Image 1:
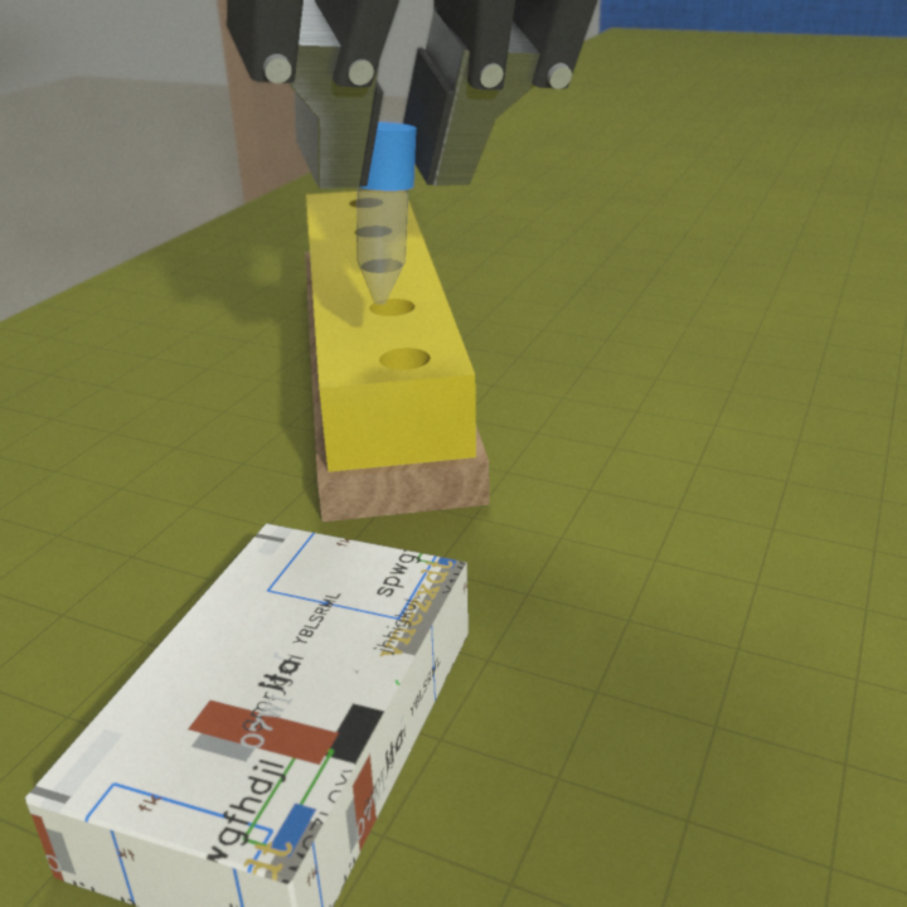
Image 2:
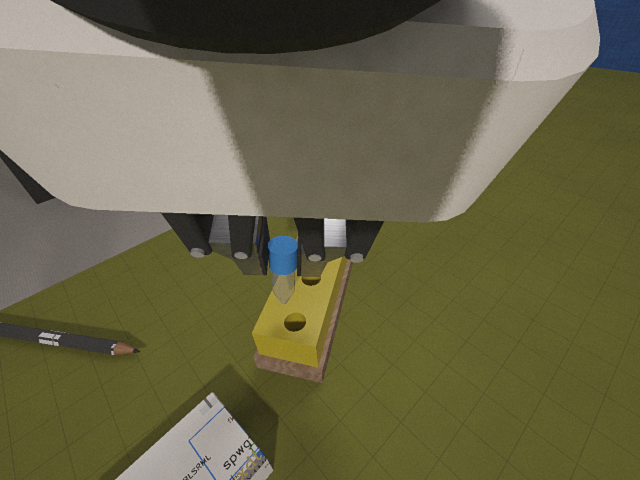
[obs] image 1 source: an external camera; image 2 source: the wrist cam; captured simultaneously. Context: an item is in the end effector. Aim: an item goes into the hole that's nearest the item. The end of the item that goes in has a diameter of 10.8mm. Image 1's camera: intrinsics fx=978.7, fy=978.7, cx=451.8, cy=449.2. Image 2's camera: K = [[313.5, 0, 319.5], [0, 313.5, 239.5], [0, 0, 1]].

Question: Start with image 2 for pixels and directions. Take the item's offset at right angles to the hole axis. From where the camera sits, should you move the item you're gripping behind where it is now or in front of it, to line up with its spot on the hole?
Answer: In front
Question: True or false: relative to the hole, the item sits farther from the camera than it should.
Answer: True
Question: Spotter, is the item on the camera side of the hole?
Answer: No
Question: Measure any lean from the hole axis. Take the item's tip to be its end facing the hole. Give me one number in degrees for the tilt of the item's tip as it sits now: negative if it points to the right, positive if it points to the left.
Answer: +7°
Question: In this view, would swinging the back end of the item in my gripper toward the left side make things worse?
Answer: No
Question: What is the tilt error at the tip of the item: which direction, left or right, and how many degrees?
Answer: Left, 7°
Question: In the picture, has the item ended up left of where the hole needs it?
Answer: Yes
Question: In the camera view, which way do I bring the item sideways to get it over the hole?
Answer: To the right
